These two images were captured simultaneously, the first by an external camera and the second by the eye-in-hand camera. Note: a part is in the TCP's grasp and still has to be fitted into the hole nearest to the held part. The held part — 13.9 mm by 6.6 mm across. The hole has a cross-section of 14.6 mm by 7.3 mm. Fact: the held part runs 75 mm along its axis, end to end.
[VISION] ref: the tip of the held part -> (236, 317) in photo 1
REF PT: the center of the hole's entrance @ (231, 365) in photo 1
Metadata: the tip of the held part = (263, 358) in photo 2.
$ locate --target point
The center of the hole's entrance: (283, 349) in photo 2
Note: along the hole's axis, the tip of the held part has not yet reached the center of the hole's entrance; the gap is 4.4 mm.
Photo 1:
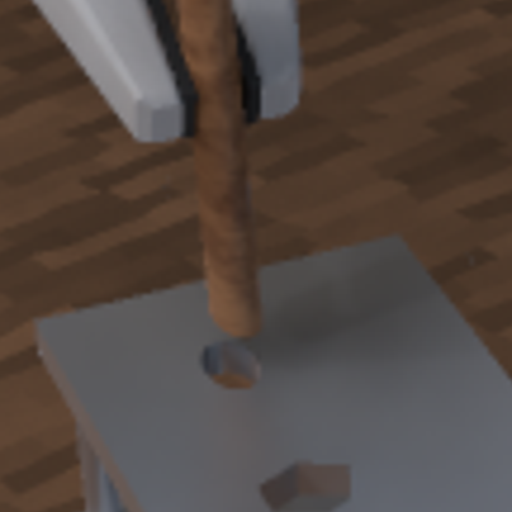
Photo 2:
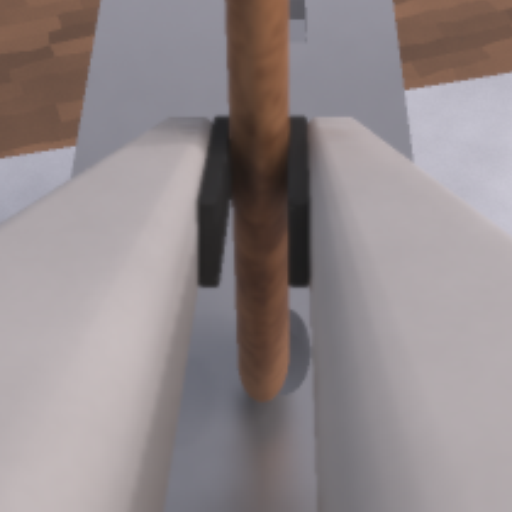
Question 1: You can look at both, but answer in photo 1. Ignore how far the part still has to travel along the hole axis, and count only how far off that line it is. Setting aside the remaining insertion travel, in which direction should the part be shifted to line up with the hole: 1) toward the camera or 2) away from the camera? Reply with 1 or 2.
1
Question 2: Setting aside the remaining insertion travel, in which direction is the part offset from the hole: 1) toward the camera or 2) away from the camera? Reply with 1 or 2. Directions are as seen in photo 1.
2
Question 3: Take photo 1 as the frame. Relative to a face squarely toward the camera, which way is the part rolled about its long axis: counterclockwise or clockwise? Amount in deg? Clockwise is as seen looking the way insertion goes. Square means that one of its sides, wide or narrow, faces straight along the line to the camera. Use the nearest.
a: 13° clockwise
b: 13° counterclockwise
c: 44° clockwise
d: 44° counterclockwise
b
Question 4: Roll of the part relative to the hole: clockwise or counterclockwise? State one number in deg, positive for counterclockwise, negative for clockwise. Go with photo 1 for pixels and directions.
-1
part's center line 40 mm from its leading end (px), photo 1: (210, 54)
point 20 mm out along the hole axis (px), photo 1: (217, 235)
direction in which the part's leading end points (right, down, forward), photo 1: [0.02, 0.94, 0.35]
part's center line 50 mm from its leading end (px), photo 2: (257, 56)
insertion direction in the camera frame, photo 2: [0.00, 0.81, 0.58]
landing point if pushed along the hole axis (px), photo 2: (263, 380)
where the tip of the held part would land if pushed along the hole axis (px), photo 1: (239, 345)
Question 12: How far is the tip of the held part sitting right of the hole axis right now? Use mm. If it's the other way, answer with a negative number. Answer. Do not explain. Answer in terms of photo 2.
-2.7
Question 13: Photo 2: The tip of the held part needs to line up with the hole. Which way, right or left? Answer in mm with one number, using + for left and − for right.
-2.7
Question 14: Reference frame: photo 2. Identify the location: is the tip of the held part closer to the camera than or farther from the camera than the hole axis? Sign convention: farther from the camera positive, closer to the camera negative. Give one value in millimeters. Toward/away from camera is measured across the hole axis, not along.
-5.0
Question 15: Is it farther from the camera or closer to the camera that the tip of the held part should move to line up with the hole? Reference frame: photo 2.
farther
